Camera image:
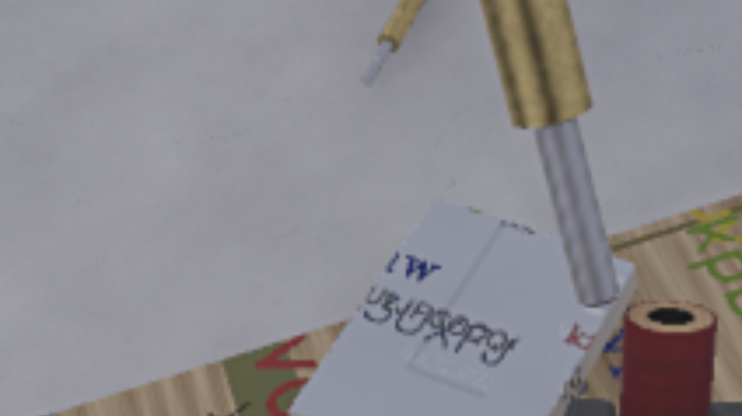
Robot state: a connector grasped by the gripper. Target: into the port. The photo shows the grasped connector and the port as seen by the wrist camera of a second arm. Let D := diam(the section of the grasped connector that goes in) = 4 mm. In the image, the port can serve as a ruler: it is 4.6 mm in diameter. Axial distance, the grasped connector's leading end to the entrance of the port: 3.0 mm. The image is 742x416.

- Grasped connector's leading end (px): [600, 301]
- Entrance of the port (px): [670, 316]
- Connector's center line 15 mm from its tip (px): [560, 145]
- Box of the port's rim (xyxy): [646, 308, 695, 325]
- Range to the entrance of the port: 14.9 cm
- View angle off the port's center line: 69.2°
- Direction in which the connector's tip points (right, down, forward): [0.23, 0.92, 0.33]
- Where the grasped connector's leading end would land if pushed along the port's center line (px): [598, 331]

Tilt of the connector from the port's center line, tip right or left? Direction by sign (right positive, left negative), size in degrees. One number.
15.6

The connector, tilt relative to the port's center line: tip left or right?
Right

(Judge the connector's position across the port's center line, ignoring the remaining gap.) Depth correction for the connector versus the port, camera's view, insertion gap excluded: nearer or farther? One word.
farther

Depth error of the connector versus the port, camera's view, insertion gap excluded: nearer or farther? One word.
nearer
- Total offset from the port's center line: 8.1 mm
